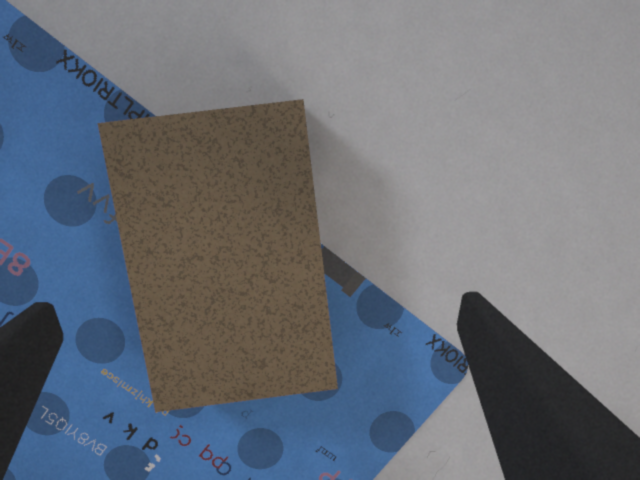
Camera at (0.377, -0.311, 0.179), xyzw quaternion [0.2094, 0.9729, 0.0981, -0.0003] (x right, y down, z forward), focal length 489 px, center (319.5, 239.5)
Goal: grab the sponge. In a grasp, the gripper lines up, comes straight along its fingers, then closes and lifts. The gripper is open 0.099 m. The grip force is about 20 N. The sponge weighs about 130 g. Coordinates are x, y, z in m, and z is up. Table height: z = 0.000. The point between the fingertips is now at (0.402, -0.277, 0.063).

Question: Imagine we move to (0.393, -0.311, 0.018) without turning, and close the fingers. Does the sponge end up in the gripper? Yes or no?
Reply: Yes
